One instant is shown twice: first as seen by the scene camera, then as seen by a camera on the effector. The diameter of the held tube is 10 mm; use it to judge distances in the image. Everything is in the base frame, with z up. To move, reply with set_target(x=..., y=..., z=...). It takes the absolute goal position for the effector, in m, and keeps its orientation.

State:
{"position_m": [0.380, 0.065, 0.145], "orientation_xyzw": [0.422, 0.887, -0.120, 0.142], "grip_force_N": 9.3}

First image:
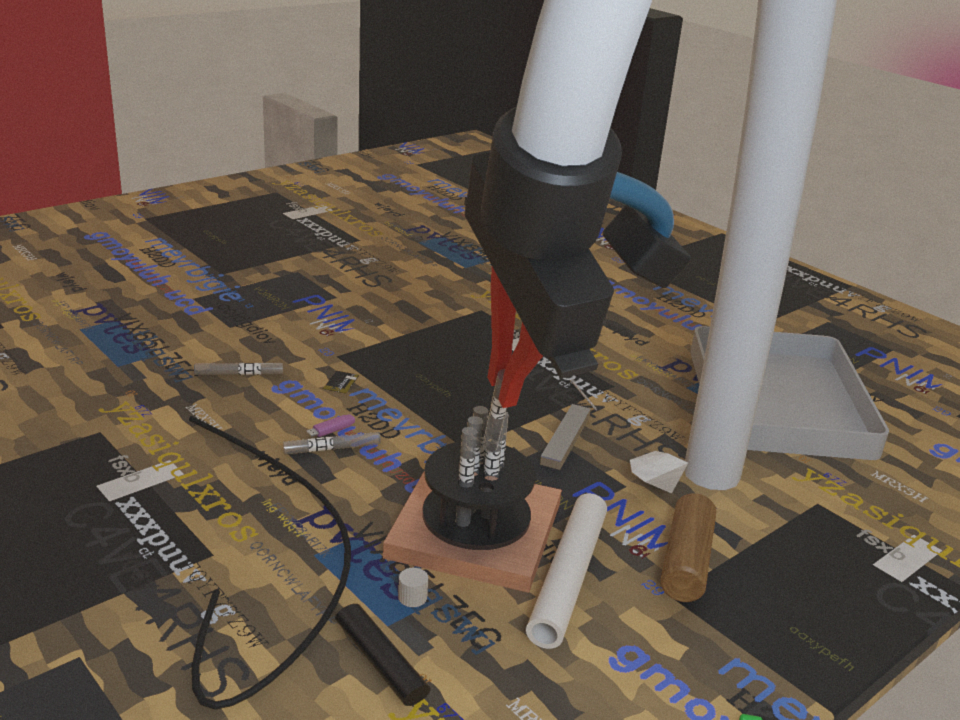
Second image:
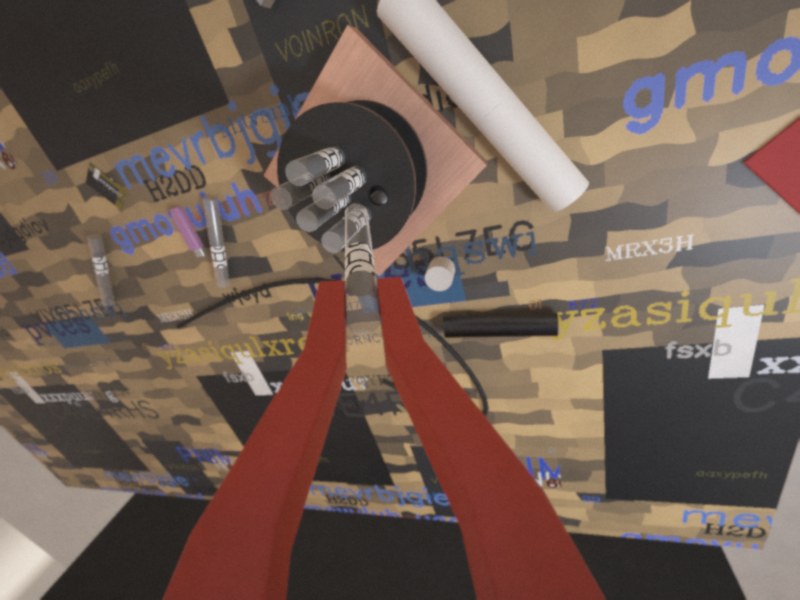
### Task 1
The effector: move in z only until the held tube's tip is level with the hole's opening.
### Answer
set_target(x=0.380, y=0.065, z=0.113)
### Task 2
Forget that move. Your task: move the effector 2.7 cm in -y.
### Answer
set_target(x=0.380, y=0.038, z=0.145)
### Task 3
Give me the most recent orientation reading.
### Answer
[0.422, 0.887, -0.120, 0.142]
